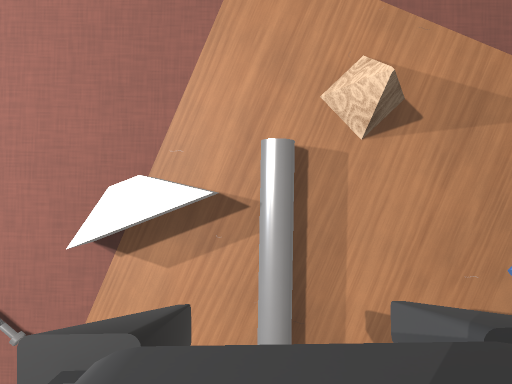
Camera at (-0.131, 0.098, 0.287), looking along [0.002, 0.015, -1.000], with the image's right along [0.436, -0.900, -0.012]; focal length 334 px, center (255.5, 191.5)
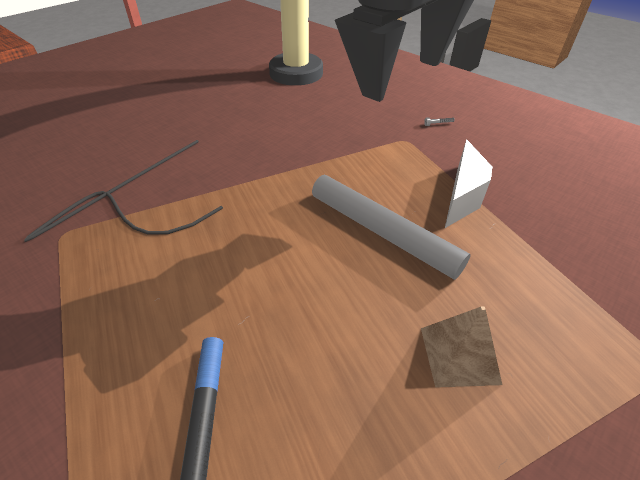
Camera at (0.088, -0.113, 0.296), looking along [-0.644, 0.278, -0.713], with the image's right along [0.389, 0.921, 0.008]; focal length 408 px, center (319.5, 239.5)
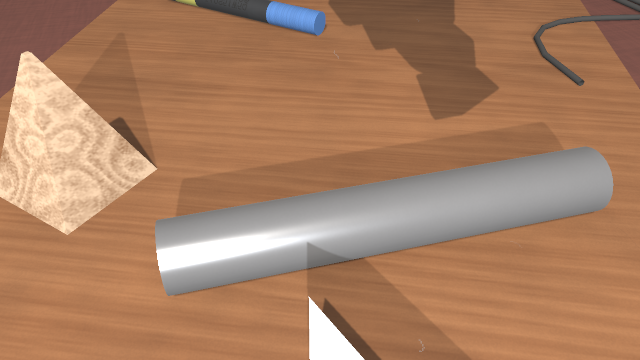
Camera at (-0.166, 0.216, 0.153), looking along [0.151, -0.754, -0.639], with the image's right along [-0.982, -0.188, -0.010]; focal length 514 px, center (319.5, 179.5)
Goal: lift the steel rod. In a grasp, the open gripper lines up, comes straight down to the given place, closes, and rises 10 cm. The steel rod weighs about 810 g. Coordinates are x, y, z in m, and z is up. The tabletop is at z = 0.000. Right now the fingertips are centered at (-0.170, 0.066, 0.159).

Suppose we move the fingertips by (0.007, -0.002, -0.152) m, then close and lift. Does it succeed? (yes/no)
yes
